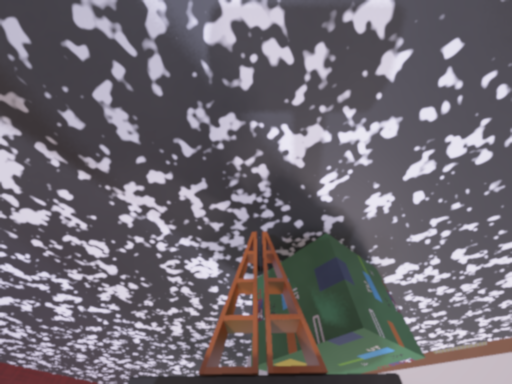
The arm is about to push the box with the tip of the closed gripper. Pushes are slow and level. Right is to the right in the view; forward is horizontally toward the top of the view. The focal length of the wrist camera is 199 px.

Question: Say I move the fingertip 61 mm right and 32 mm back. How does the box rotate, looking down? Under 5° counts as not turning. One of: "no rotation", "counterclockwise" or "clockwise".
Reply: clockwise
